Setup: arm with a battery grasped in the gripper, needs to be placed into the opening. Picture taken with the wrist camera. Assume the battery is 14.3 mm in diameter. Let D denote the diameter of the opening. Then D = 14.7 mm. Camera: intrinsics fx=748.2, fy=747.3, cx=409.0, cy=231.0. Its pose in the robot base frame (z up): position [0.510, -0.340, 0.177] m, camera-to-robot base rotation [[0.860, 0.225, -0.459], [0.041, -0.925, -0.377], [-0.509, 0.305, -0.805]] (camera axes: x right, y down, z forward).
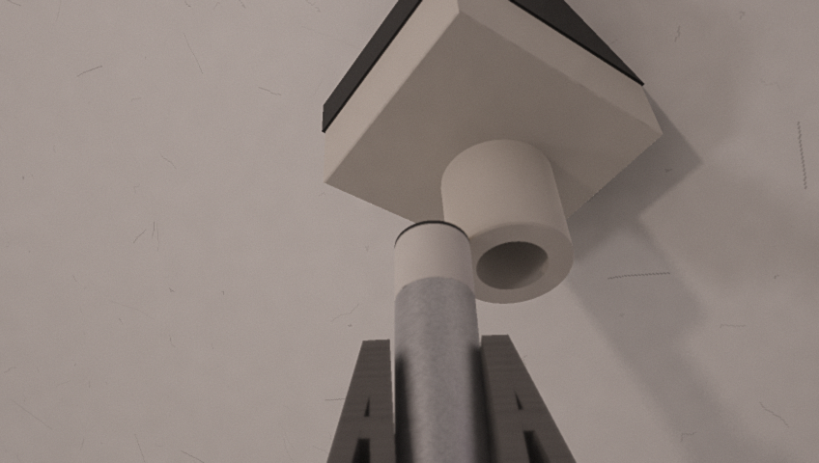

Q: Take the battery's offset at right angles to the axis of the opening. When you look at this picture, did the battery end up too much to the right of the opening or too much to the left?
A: left

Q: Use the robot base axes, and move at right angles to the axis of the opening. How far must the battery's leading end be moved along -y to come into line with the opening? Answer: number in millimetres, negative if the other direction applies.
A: 7.0

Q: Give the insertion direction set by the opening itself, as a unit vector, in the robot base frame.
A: [-0.52, 0.41, -0.75]

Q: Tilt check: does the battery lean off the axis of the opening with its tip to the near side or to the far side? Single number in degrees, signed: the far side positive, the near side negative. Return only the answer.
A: 2

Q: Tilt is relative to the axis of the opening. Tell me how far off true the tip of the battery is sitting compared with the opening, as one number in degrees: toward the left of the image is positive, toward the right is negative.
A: -2°

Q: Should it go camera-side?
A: No.

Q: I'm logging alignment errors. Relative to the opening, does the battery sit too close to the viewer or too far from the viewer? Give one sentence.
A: It sits too close to the viewer.

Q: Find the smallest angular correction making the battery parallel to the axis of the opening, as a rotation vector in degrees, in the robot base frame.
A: [1, 2, 0]

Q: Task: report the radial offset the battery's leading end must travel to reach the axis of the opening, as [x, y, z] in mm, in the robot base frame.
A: [12.2, -7.0, -12.3]

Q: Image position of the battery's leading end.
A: (432, 245)

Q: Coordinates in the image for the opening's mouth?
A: (512, 266)

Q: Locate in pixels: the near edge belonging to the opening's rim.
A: (510, 241)

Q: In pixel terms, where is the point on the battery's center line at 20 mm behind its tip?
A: (436, 329)

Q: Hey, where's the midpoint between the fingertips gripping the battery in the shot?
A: (435, 352)

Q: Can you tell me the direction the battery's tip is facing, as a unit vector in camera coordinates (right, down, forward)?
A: [-0.01, -0.71, 0.71]

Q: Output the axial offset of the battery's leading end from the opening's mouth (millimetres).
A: 1.7

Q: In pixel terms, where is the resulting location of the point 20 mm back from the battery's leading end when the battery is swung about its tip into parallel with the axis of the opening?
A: (440, 331)

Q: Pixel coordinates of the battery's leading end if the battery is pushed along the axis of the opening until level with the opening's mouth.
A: (431, 239)
